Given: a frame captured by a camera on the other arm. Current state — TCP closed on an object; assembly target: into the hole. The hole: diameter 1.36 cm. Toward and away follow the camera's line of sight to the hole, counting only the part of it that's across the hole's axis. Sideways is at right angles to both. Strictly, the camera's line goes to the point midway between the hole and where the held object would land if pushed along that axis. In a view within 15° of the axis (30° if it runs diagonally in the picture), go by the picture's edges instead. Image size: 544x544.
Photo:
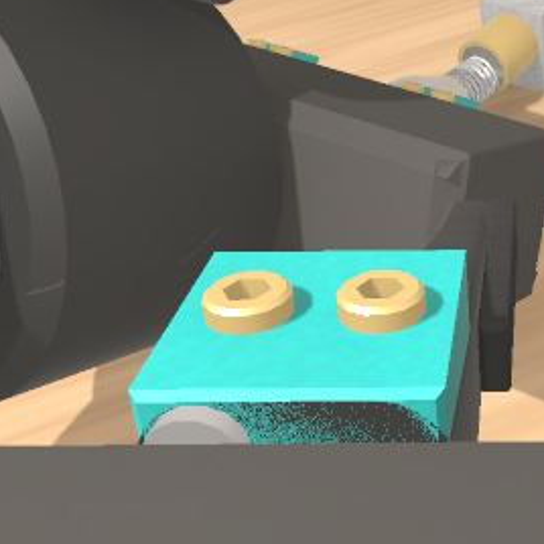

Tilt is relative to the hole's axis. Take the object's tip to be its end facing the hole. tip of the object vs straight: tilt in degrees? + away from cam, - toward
-5°

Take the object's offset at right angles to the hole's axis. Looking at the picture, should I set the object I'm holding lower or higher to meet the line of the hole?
higher

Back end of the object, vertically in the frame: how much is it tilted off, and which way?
6°, up

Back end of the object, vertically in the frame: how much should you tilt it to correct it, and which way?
6°, down

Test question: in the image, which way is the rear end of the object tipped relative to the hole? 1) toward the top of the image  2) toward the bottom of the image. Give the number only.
1
